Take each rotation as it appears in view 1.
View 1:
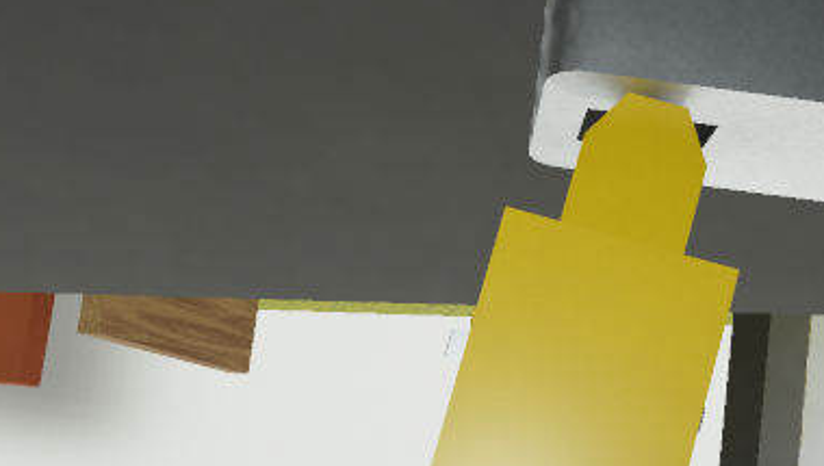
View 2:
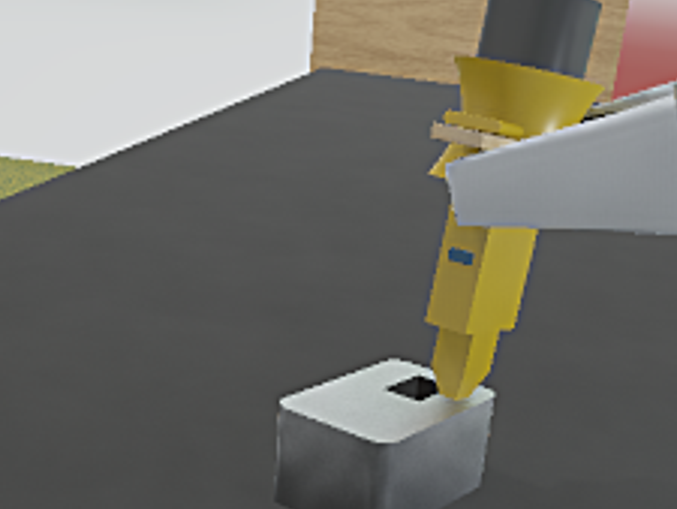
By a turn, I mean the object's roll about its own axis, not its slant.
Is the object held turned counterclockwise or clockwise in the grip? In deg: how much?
0°
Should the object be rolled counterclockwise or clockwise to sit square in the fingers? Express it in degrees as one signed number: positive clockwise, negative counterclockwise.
0
